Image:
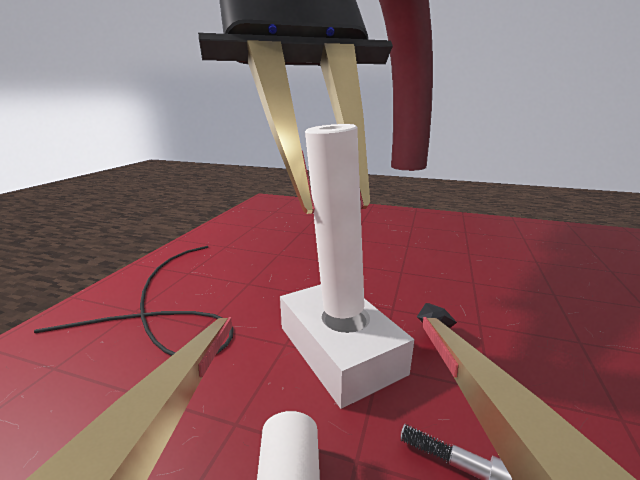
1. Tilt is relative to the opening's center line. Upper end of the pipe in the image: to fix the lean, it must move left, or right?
right
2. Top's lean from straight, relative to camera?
2° toward the camera.
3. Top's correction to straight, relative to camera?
2° away from the camera.
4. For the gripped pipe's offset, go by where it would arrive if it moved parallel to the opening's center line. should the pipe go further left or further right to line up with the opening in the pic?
further right
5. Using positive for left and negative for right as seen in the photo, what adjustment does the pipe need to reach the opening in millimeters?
-1.3 mm
